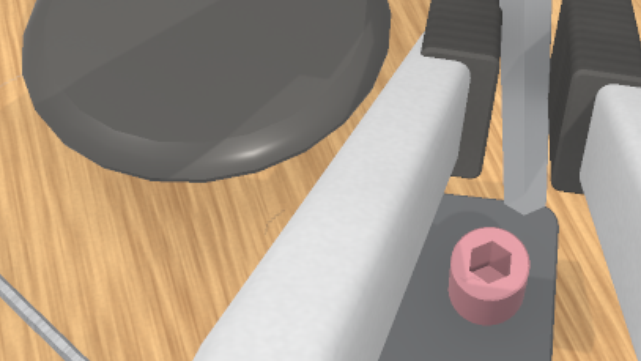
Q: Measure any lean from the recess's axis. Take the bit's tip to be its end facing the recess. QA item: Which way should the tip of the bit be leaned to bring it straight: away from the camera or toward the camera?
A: The tip should be leaned 2° away from the camera.

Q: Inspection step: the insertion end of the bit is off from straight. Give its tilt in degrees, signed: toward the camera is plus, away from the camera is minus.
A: 2°

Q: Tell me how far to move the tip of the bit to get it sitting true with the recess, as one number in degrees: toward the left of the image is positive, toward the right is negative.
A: 6°

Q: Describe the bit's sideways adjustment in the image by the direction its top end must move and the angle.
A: Right, 6°

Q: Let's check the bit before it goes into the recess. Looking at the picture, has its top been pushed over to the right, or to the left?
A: Left

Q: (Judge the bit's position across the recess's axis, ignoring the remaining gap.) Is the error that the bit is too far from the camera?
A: Yes

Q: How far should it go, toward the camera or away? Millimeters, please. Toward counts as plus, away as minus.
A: +1.7 mm

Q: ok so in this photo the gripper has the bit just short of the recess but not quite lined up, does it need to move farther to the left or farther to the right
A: farther to the left

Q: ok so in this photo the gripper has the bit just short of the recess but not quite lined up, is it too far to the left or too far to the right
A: too far to the right

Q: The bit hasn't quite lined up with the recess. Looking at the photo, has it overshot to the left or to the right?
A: It has overshot to the right.
